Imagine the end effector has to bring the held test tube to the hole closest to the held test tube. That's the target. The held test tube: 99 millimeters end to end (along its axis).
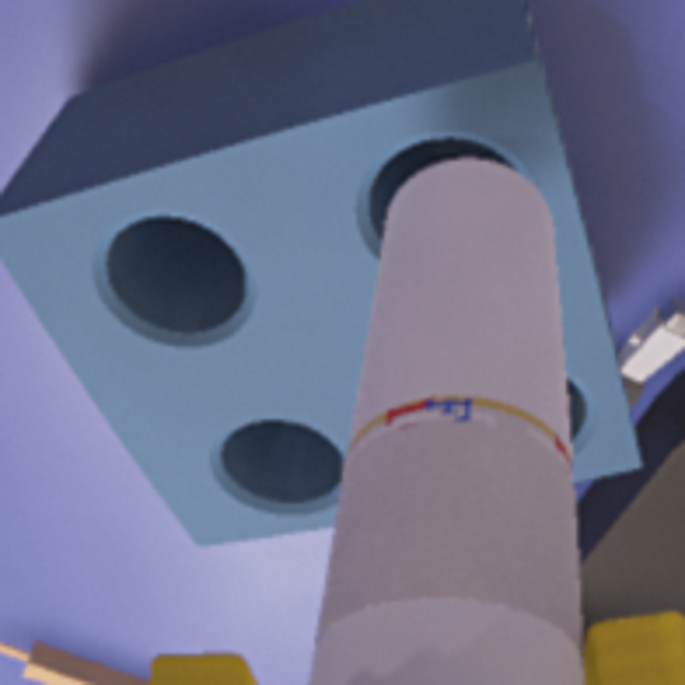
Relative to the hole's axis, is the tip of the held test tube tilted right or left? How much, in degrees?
Right, 2.8°

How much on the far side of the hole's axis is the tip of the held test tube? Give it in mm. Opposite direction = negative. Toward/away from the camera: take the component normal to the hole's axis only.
-7.0
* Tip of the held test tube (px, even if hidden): (469, 228)
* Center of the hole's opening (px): (447, 213)
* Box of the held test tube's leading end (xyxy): [395, 164, 543, 287]
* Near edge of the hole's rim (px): (444, 143)
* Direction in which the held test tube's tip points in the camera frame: [0.09, -0.54, 0.84]
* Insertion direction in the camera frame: [0.04, -0.54, 0.84]
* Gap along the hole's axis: 15.1 mm
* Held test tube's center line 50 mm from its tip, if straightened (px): (480, 484)
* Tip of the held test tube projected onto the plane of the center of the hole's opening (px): (467, 176)
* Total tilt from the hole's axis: 2.8°
